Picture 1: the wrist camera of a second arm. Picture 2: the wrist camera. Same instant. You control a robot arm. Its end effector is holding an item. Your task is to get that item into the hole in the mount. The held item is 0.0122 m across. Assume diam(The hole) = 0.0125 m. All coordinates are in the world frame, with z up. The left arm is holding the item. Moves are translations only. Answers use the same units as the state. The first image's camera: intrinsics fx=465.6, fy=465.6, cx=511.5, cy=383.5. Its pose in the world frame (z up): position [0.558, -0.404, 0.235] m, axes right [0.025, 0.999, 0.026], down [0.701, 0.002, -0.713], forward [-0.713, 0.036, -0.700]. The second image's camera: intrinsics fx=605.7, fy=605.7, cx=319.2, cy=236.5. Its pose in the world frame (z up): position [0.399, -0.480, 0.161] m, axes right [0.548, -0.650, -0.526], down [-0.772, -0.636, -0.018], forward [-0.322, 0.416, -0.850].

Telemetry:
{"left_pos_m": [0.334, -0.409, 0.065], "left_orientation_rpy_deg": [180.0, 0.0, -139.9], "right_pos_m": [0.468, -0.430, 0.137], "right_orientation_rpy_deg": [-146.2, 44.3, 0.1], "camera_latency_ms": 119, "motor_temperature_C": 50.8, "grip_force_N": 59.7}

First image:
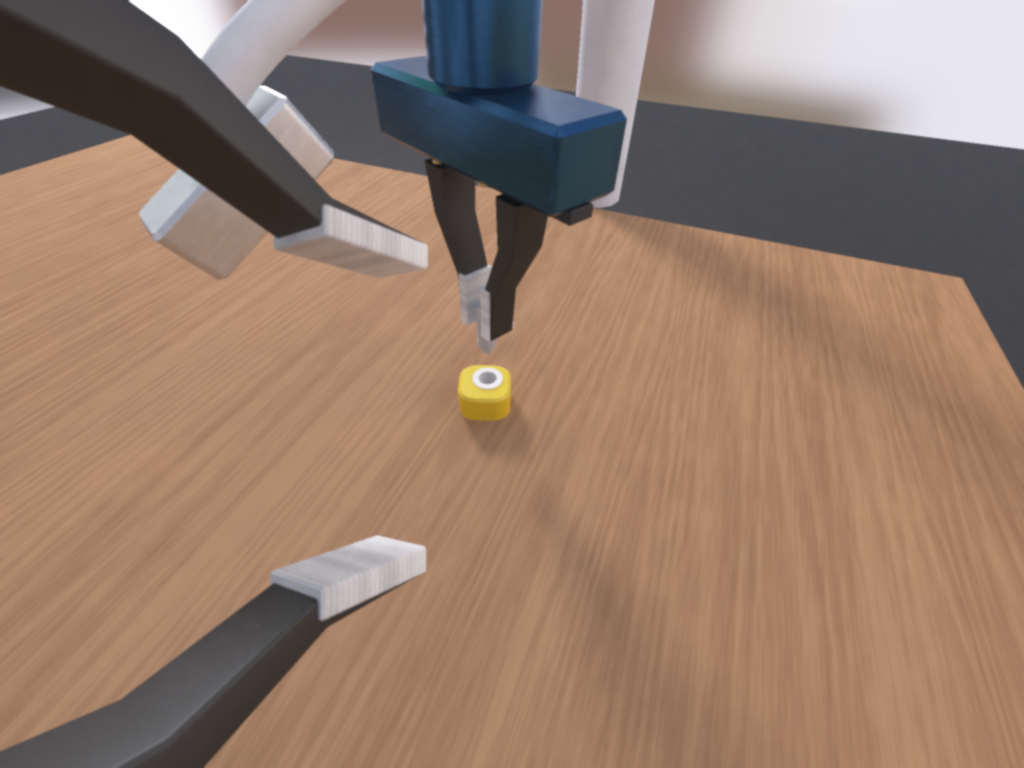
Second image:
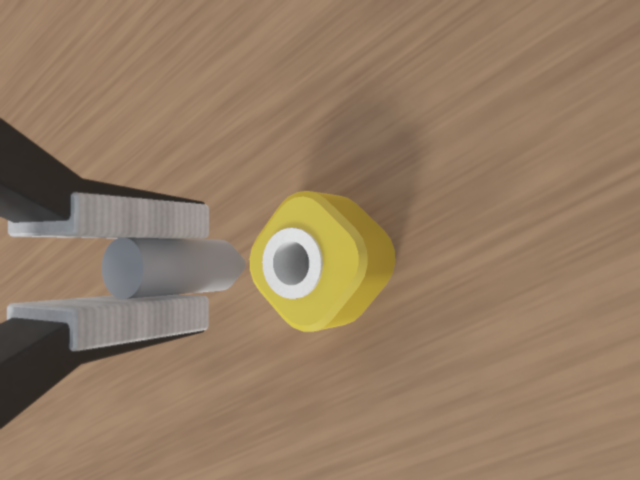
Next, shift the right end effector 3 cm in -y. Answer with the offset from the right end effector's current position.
[0.000, -0.030, 0.000]
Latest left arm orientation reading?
[180.0, 0.0, -139.9]
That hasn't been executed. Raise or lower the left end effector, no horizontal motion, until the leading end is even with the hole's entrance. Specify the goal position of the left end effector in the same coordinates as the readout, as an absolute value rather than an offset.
[0.334, -0.409, 0.042]
